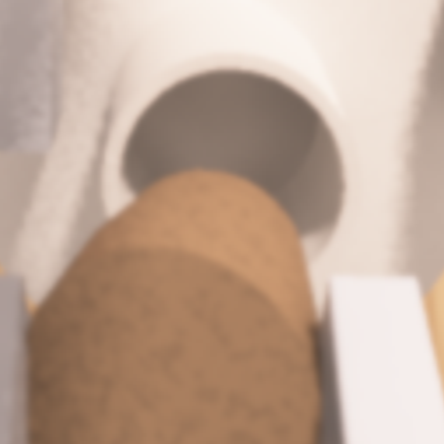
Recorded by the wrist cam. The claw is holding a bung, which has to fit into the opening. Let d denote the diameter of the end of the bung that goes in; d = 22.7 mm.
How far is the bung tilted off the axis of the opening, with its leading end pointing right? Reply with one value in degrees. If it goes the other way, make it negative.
10
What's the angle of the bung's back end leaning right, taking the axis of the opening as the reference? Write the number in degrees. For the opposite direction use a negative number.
-10
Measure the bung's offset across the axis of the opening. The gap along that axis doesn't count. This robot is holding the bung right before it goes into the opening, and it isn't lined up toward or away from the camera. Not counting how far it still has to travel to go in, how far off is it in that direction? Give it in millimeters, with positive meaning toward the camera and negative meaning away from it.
-4.1 mm
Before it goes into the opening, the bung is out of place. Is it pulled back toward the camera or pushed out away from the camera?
Pushed out
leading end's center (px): [209, 269]
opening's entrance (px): [231, 182]
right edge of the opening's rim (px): [344, 172]
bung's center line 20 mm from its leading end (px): [173, 377]
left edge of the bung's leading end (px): [114, 269]
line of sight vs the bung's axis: 25 deg
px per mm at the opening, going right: 9.6
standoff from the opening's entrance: 10.6 mm
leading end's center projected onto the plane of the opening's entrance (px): [206, 224]
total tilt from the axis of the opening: 10 deg
